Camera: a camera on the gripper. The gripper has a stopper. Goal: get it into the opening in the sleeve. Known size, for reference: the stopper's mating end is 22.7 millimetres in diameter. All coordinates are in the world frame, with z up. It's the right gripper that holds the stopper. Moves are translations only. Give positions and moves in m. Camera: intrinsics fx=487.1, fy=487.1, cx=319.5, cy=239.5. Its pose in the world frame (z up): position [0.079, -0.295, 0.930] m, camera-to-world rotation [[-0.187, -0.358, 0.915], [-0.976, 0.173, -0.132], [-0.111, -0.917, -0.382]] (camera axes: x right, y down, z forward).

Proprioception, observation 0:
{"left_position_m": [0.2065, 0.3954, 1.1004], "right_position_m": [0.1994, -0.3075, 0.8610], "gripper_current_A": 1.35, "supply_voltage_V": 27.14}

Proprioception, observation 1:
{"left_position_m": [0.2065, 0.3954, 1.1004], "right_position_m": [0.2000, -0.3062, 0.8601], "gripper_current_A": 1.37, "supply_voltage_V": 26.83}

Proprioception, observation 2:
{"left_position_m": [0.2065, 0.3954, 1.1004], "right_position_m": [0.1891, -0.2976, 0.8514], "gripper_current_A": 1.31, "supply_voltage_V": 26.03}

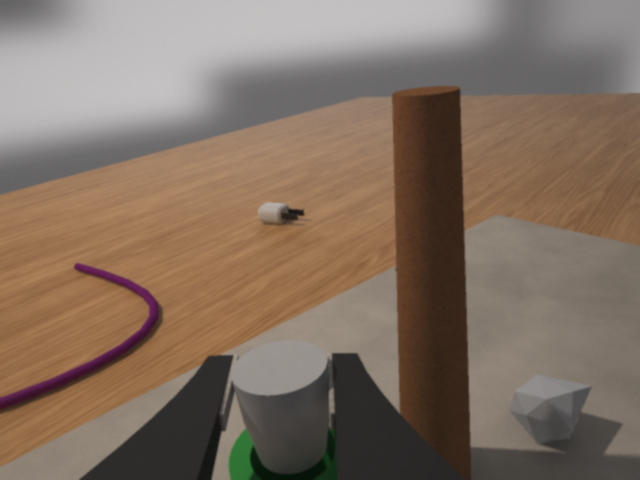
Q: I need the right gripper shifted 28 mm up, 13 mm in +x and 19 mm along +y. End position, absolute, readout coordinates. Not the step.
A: [0.2021, -0.2786, 0.8794]
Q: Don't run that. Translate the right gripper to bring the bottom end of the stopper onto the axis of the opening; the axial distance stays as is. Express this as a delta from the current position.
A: [0.0000, 0.0001, 0.0000]
